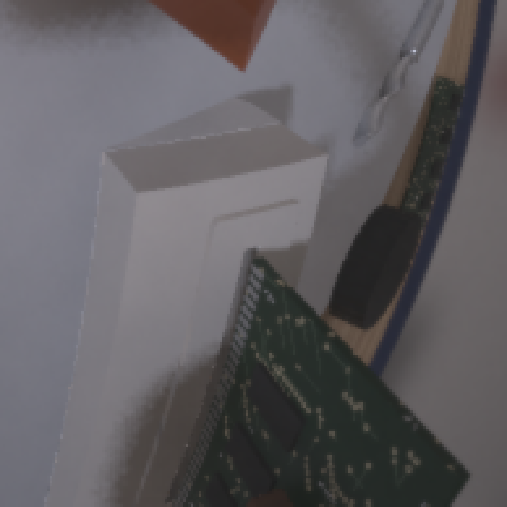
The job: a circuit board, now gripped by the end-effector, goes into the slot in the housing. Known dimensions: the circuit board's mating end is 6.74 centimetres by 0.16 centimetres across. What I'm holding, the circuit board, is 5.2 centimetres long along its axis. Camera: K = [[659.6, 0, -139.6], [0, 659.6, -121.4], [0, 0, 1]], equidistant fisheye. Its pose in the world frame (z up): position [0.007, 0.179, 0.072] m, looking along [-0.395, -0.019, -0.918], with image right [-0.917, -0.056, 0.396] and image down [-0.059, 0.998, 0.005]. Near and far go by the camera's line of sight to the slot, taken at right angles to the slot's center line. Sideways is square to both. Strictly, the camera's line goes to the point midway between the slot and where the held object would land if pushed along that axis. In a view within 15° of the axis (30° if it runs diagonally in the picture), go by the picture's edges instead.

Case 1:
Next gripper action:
It's lined up and straight, so slide it straight in.
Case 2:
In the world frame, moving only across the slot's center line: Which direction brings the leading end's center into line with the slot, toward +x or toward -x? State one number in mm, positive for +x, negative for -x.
0.0
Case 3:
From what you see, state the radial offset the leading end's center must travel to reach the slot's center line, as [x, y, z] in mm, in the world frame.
[0.0, 0.0, 0.0]
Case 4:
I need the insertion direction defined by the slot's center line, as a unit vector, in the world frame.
[-0.42, -0.04, -0.91]
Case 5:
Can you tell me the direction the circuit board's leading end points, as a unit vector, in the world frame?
[-0.42, -0.04, -0.91]
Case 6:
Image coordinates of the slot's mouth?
(209, 398)
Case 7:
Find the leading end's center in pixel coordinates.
(214, 405)
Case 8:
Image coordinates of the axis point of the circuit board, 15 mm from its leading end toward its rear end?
(247, 460)
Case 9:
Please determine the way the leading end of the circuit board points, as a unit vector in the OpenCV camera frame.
[0.02, -0.02, 1.00]
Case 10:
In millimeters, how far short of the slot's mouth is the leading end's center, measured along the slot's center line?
1.9 mm
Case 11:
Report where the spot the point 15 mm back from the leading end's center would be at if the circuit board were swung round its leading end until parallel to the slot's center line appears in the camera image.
(247, 460)
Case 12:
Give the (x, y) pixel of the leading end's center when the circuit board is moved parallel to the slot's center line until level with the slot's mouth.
(210, 398)
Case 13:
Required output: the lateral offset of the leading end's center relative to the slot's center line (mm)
0.0
